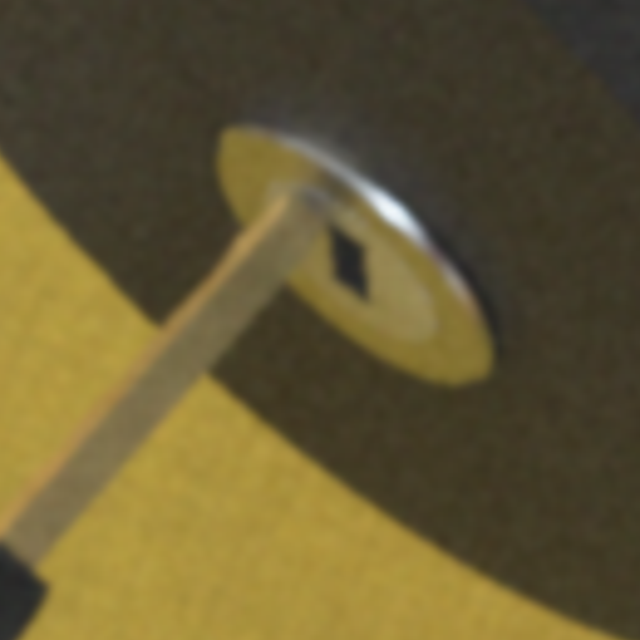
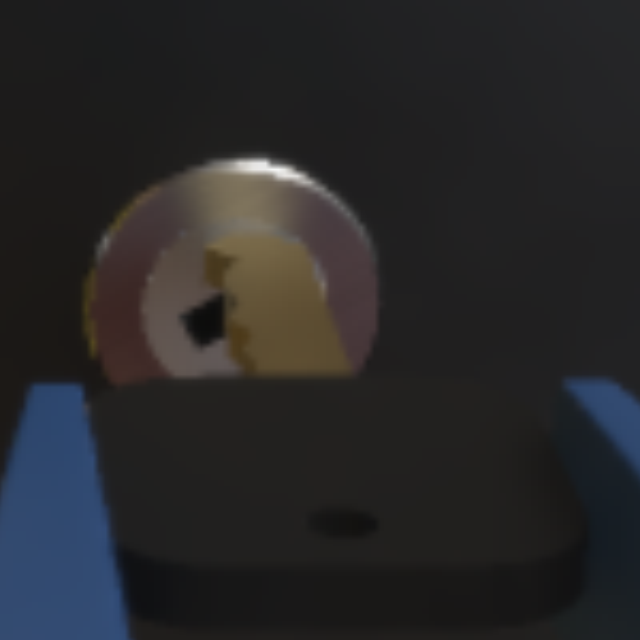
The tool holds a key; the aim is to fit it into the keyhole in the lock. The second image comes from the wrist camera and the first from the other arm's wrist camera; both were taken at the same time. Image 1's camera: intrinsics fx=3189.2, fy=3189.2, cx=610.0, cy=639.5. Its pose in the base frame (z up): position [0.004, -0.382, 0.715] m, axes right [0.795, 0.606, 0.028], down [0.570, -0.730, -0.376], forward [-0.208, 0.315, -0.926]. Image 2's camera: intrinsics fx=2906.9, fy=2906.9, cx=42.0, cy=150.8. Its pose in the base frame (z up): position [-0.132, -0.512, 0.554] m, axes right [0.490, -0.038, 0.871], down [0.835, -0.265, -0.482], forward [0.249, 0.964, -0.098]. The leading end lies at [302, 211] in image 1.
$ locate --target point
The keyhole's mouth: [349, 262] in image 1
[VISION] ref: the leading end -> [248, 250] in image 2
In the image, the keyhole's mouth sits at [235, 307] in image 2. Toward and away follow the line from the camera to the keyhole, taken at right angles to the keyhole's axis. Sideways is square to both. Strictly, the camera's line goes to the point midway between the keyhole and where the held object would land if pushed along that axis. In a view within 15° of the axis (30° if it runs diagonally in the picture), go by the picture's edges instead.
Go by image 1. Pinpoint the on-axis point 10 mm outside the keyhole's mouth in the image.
[246, 376]
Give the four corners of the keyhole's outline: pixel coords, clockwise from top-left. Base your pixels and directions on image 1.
[326, 217], [366, 245], [371, 306], [333, 279]
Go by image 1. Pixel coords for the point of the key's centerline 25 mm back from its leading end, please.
[40, 511]
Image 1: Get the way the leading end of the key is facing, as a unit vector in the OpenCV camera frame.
[0.59, -0.75, 0.30]
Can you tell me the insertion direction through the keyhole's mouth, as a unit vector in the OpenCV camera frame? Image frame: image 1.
[0.61, -0.73, 0.32]
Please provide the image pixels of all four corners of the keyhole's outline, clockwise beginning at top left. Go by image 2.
[177, 316], [272, 264], [292, 299], [197, 350]
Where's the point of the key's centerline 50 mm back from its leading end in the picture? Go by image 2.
[336, 542]
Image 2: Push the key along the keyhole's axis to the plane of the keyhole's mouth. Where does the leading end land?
[248, 250]
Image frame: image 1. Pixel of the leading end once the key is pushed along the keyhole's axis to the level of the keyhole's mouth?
[304, 209]
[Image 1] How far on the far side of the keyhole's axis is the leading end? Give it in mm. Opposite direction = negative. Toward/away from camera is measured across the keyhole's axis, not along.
-1
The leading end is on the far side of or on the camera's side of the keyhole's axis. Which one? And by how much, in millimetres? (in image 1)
Camera's side, 1 mm
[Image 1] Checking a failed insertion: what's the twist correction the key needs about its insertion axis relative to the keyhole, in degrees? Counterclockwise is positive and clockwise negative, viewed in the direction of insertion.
30°
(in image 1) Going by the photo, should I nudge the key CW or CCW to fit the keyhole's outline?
Nudge it 30° CCW.
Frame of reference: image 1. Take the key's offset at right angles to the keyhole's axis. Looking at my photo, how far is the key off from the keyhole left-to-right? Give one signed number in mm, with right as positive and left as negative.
-4 mm
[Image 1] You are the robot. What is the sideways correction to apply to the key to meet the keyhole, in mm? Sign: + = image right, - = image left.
+4 mm
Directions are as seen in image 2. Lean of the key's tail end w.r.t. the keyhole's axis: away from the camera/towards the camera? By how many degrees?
Away, 1°
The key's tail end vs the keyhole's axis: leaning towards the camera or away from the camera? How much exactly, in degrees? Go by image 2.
Away, 1°
